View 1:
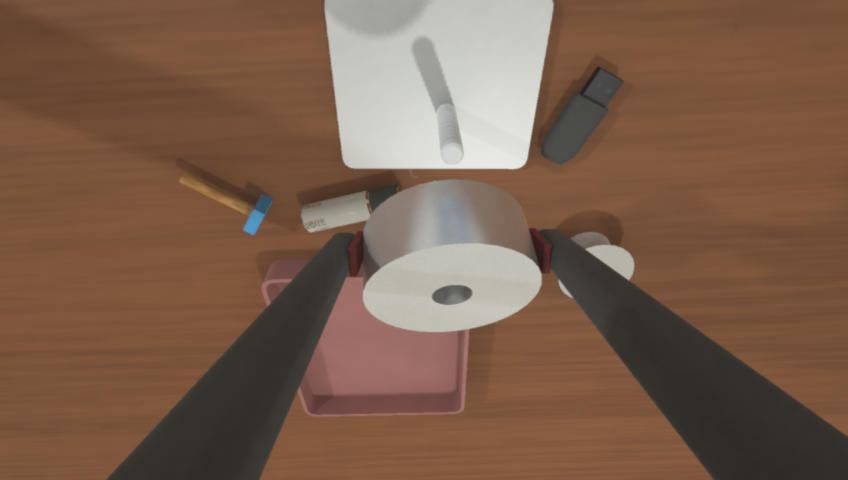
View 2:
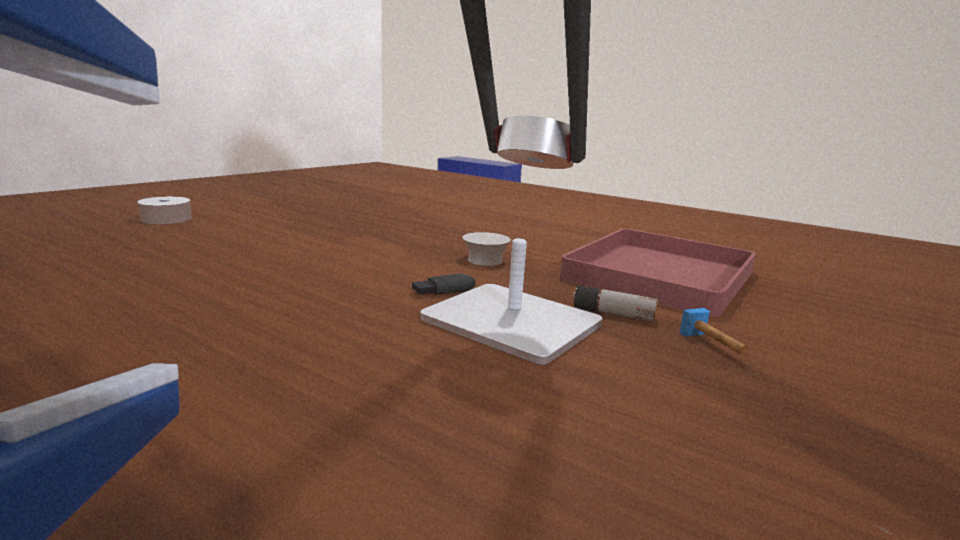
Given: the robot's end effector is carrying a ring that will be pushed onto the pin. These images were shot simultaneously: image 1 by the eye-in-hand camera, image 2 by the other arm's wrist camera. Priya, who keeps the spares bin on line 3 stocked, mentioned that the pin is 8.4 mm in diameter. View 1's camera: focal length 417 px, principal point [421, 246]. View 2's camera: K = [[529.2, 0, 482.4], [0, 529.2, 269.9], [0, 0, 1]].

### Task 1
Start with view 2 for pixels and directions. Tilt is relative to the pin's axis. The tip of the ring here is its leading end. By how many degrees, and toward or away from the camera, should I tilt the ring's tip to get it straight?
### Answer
17 degrees, away from the camera.
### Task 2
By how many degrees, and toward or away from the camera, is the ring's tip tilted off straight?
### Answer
17 degrees, toward the camera.
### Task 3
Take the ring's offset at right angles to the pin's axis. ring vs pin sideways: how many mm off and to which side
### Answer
5.1 mm, right
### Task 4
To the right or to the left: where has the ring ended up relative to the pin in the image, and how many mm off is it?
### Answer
To the right, 5.1 mm
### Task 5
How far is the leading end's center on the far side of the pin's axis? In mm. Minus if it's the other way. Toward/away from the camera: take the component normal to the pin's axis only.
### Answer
-1.6
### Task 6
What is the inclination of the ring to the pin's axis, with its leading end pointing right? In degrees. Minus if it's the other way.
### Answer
-5
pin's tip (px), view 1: [452, 155]
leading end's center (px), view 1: [444, 235]
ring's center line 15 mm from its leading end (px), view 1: [450, 284]
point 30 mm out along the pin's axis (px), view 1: [459, 198]
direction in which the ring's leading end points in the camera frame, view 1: [-0.07, -0.81, 0.58]
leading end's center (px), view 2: [535, 159]
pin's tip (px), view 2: [519, 240]
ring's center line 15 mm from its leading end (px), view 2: [539, 133]
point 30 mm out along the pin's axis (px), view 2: [523, 188]
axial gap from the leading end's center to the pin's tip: 46.8 mm
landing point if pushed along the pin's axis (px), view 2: [528, 241]
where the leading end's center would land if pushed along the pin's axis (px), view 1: [437, 158]
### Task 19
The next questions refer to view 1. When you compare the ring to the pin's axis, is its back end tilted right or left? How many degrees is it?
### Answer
right, 1°
